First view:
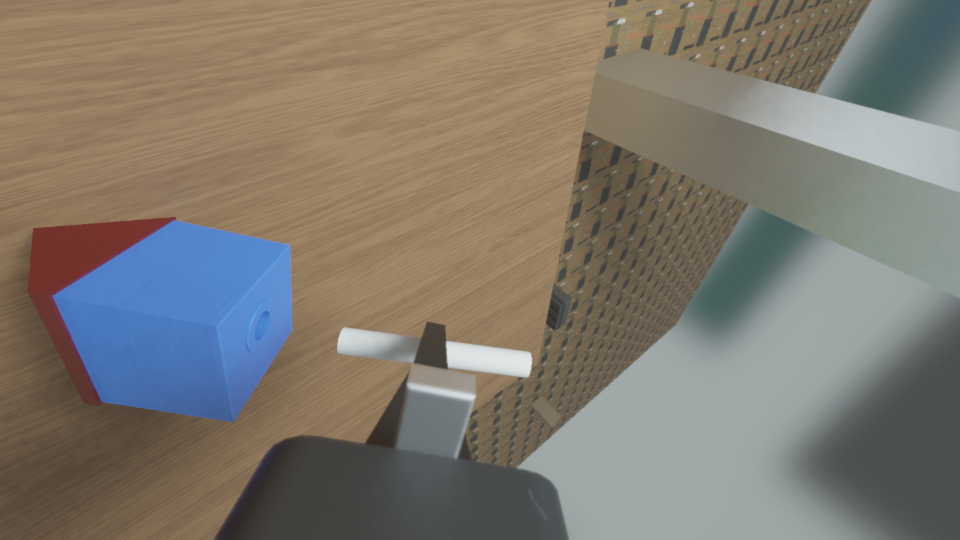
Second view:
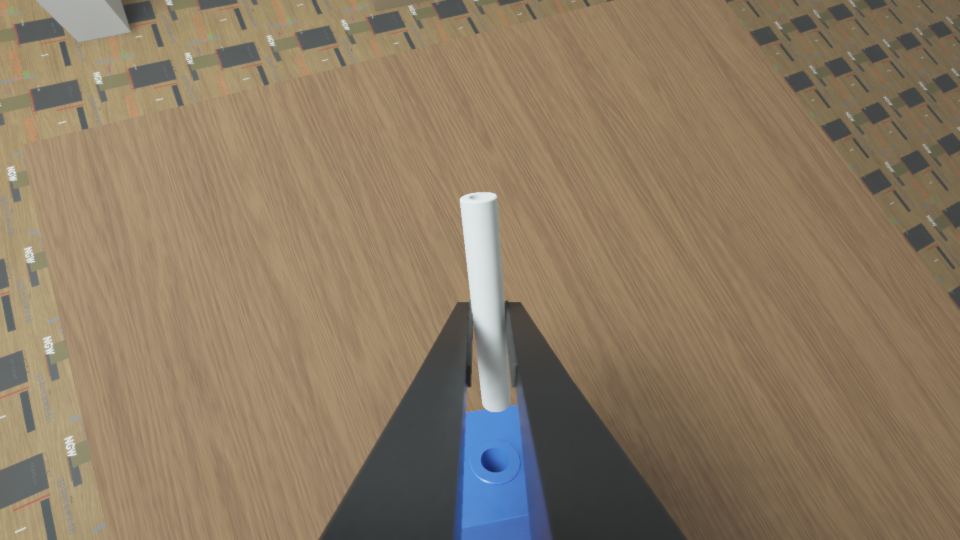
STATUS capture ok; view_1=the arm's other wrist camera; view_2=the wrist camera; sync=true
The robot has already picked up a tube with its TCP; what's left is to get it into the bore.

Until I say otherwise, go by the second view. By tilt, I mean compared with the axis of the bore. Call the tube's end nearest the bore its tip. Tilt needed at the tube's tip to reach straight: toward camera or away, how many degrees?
Toward, 2°
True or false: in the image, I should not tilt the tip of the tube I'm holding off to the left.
False
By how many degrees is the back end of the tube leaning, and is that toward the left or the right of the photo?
5°, toward the left.
